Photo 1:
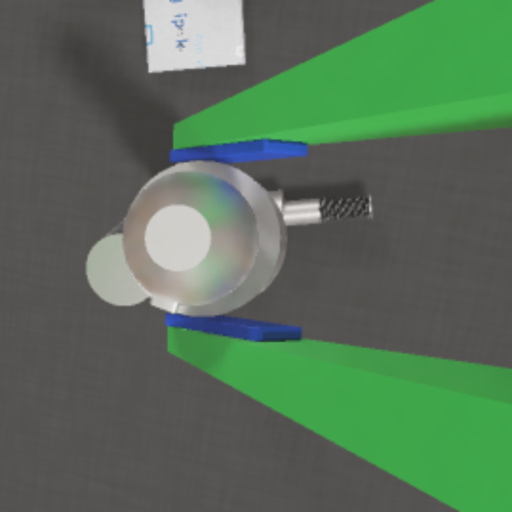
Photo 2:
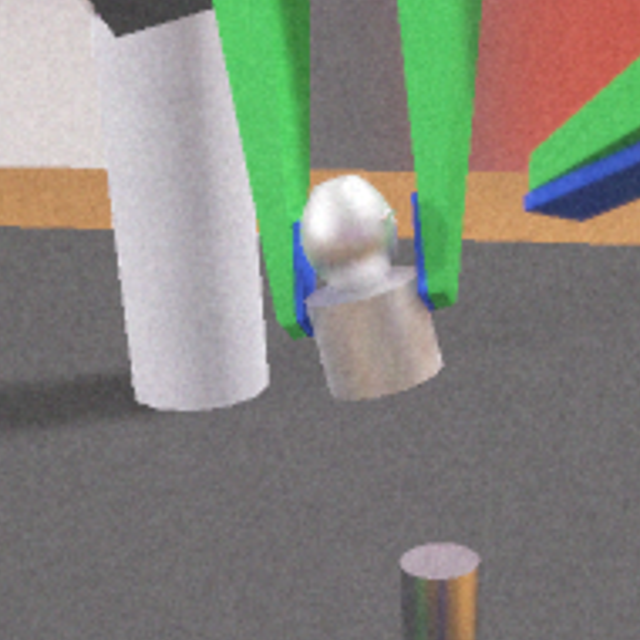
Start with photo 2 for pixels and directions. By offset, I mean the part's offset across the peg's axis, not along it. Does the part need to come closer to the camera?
Yes.

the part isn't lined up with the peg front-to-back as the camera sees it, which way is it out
back, away from the camera

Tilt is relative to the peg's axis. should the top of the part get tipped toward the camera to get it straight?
yes

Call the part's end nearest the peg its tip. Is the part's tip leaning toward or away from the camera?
It's leaning toward the camera.

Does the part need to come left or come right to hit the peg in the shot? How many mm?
Right, 9.7 mm

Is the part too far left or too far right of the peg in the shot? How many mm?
Left, 9.7 mm

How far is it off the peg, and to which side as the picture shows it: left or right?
9.7 mm to the left

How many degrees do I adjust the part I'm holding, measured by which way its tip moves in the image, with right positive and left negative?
-12°

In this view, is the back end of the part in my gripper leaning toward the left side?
Yes

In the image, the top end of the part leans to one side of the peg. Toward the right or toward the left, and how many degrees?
Toward the left, 12°
